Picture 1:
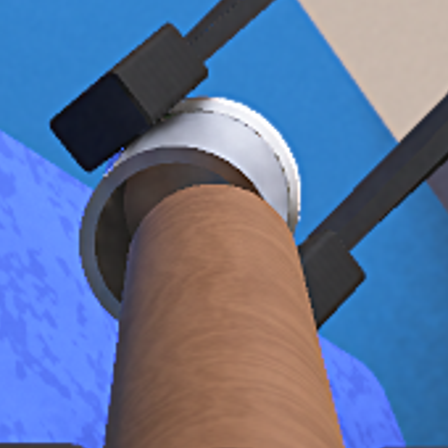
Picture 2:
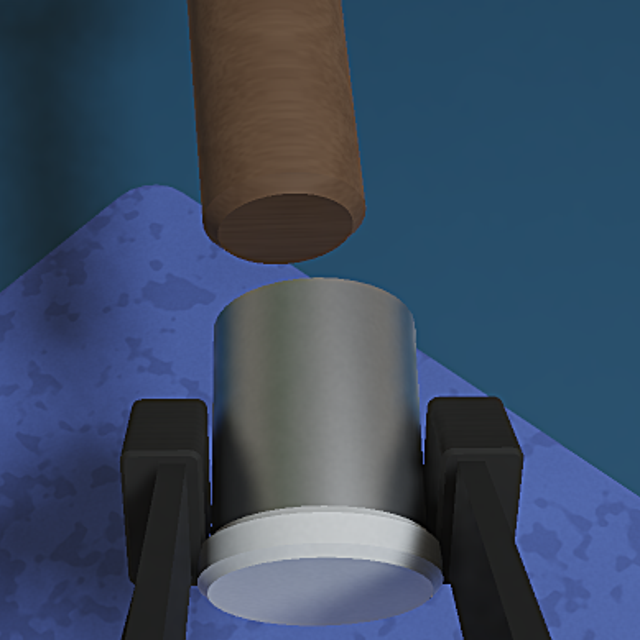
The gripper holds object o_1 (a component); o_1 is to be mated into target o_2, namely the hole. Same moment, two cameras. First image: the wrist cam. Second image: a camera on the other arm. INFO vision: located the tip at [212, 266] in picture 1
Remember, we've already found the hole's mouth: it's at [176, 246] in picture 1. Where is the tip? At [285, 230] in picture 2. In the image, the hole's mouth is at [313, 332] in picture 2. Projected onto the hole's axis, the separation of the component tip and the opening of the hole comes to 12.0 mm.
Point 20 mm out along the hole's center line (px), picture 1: [157, 282]
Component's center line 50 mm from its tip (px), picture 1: [219, 386]
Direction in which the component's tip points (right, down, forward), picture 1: [0.01, -0.38, 0.92]
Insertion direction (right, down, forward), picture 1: [0.12, -0.37, 0.92]
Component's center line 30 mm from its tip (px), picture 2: [266, 32]
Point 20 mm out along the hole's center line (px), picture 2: [310, 199]
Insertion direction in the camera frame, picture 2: [0.00, 0.92, -0.38]
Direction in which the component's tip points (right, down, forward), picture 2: [0.08, 0.95, -0.31]
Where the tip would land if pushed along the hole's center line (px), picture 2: [286, 313]
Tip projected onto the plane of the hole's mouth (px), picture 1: [221, 245]

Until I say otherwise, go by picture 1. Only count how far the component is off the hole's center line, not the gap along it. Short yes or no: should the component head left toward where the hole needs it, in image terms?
Yes

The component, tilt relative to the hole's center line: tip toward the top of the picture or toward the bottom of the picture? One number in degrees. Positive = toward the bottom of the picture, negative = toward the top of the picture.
-0.5

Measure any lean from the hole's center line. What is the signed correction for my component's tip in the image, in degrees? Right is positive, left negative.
6.0°

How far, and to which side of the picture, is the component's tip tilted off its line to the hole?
6.0° to the left

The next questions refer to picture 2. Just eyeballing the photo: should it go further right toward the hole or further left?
It should go further right.
